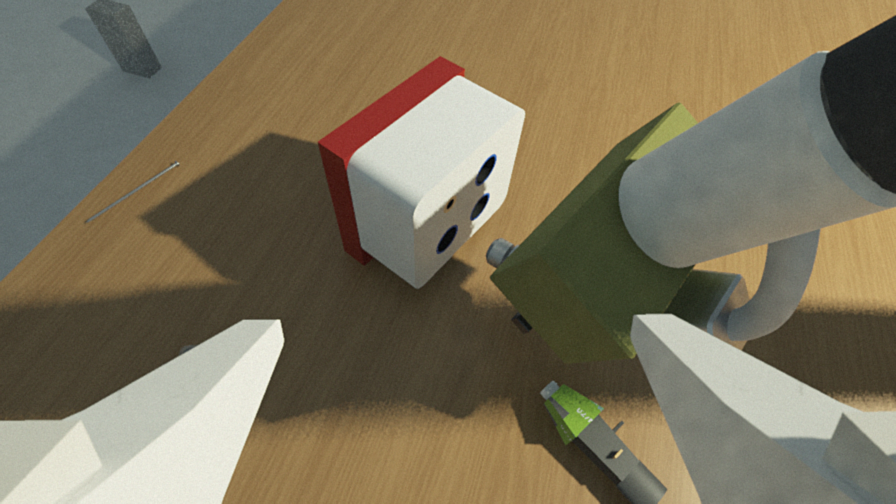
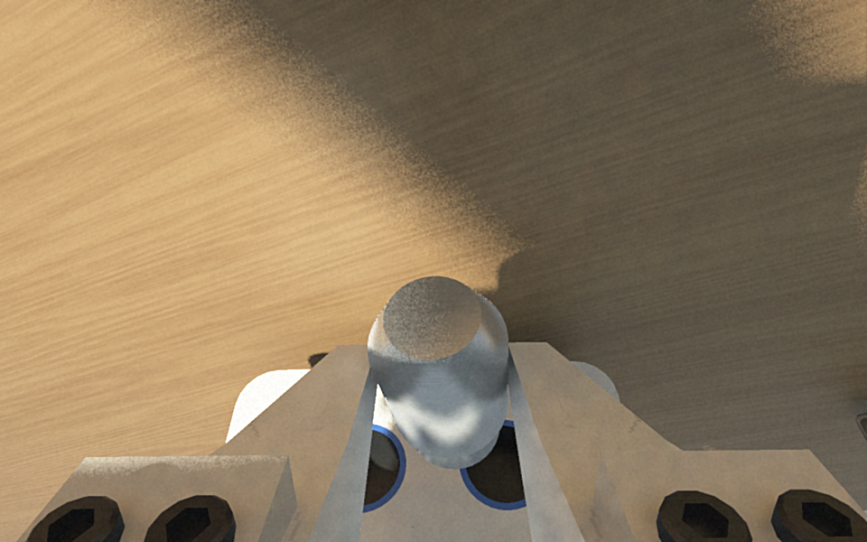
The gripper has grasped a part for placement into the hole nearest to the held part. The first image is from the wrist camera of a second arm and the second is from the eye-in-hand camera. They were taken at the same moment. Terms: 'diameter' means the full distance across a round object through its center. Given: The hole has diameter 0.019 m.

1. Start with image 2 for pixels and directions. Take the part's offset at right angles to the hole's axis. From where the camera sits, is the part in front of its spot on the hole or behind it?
in front
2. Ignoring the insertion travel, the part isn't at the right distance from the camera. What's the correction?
Move it farther from the camera.
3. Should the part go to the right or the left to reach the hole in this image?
The right
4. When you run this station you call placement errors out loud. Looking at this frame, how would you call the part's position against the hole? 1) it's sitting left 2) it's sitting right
1
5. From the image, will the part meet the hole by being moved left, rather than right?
No
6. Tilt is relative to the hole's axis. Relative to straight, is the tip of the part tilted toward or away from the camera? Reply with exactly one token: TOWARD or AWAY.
AWAY
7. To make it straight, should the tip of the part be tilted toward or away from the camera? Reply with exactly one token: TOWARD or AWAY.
TOWARD
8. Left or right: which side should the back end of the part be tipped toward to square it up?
Right
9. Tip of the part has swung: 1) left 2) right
2
